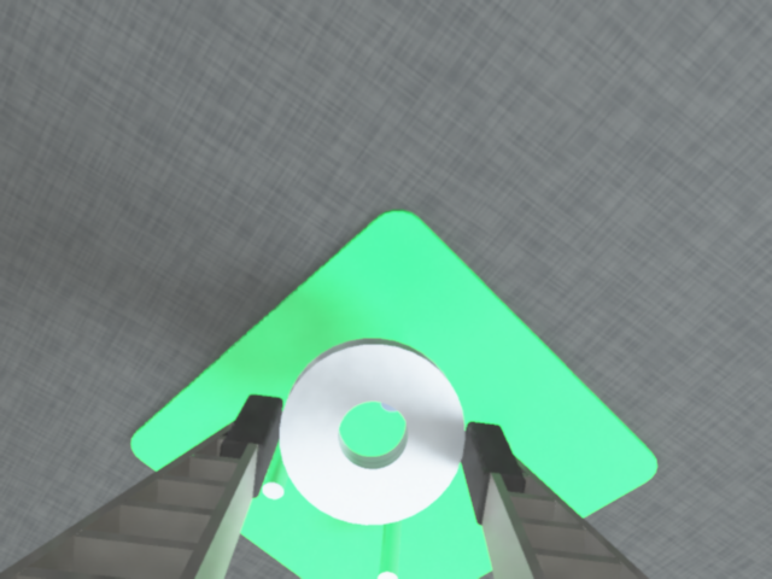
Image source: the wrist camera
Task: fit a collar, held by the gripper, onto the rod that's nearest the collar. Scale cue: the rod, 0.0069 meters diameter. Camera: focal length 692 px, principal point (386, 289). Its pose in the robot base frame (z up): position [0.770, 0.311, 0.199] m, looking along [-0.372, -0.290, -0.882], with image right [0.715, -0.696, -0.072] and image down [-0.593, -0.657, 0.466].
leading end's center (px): (371, 424)
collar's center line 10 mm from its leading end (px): (373, 435)
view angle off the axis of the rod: 37 degrees
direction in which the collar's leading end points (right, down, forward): [-0.05, -0.12, 0.99]
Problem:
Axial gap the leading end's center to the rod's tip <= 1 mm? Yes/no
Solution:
no
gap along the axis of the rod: 15.9 mm
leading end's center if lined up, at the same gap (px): (388, 437)
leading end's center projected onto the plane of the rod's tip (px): (376, 390)
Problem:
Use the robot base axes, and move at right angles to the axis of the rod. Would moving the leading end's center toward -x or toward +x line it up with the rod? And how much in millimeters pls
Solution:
0.1 mm +x
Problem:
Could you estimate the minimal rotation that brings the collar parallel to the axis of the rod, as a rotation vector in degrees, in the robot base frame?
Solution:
[10, -20, 0]
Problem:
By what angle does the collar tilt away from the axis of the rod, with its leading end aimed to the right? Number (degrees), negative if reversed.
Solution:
-5
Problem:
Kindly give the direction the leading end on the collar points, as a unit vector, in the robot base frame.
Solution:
[-0.33, -0.17, -0.93]
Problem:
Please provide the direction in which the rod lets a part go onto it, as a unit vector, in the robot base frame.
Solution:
[0.00, 0.00, -1.00]
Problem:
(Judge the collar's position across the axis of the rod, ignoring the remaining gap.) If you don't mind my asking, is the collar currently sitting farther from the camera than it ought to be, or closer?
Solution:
closer
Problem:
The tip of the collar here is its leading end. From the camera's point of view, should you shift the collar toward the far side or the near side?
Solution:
The far side
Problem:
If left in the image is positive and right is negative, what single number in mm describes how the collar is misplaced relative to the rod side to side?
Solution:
+5.0 mm
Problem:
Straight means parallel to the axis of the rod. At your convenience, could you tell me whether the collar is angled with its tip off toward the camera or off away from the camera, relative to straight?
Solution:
Away
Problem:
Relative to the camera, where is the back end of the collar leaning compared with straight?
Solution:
Toward the camera
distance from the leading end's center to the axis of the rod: 6.4 mm
